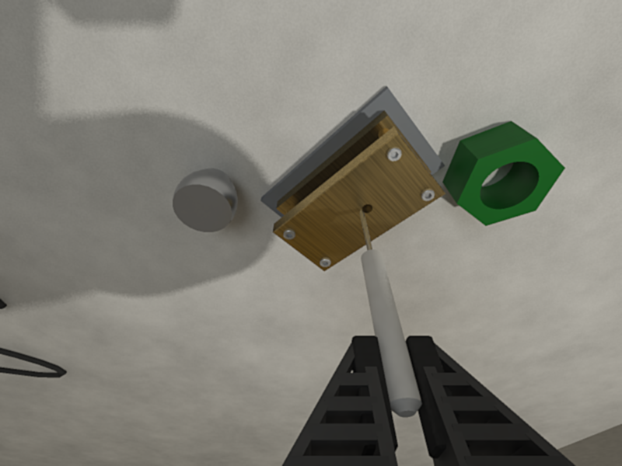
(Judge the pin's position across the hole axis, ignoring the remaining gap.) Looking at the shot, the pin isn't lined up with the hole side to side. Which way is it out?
Left

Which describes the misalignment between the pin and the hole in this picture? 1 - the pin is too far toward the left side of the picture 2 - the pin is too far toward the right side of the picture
1
